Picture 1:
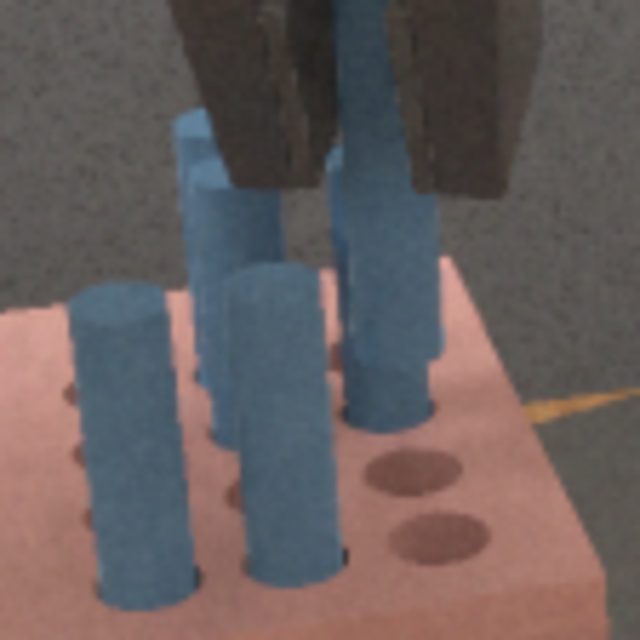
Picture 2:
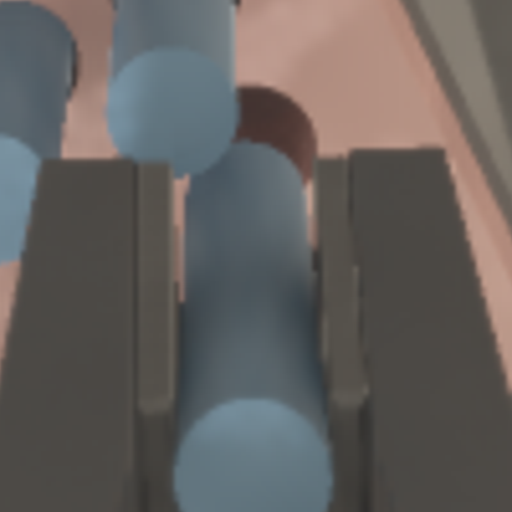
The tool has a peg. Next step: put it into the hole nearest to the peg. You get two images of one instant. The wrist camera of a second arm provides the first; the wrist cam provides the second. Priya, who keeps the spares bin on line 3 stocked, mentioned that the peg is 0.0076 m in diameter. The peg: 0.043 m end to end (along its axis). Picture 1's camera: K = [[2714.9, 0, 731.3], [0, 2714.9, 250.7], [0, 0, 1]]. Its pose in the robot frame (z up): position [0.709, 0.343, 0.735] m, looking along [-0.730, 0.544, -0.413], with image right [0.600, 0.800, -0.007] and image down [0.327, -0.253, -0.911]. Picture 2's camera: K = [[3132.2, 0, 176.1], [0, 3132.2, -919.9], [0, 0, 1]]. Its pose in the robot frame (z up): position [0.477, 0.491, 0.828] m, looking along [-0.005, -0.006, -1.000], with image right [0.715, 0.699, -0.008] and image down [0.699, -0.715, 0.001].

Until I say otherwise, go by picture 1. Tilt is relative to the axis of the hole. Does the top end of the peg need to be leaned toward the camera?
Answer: Yes

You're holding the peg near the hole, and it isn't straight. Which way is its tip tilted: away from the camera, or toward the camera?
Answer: toward

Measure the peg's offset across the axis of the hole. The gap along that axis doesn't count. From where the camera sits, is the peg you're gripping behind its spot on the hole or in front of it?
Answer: Behind
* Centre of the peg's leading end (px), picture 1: [399, 351]
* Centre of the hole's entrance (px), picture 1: [412, 471]
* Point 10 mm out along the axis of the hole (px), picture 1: [405, 367]
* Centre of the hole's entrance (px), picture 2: [252, 150]
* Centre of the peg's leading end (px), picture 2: [245, 204]
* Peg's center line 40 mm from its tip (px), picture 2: [252, 457]
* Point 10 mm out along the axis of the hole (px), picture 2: [254, 205]
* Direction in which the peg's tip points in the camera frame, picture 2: [0.01, 0.05, 1.00]
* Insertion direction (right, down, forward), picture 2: [0.01, 0.00, 1.00]
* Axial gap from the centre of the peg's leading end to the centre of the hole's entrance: 11.3 mm
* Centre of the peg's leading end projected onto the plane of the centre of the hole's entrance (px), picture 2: [243, 142]
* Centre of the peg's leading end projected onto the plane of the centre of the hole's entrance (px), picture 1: [407, 468]
